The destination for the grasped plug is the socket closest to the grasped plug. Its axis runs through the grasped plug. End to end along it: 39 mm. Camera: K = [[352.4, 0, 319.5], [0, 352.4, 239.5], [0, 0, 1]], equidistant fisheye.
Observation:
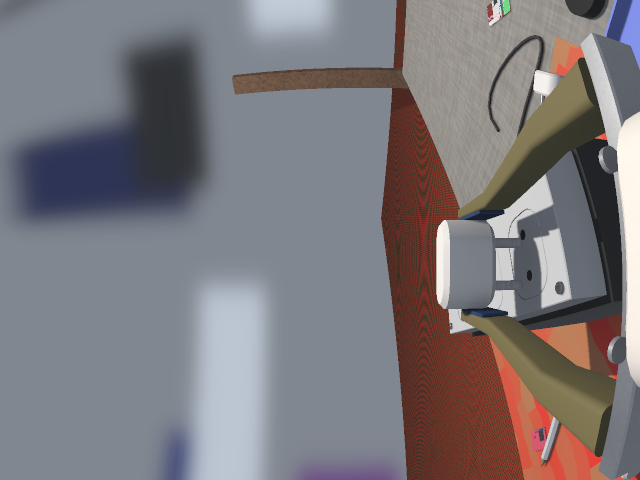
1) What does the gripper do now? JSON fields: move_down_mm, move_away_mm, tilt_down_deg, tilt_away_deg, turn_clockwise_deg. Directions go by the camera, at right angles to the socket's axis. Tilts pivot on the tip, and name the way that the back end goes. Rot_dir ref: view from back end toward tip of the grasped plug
{"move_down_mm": -4.0, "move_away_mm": -2.2, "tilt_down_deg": 2, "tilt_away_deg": -7, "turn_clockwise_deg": -14}
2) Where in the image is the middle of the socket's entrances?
(526, 254)
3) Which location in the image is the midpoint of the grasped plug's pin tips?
(521, 263)
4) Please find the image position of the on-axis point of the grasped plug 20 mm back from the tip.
(480, 264)
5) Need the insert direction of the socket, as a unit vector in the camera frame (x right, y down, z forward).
[1.00, -0.02, -0.05]
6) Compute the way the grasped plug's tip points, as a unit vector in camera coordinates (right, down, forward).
[0.99, 0.00, -0.17]
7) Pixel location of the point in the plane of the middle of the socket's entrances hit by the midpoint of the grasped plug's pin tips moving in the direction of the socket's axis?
(524, 263)
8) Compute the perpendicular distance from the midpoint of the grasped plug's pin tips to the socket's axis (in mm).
4.5
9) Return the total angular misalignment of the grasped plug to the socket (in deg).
7
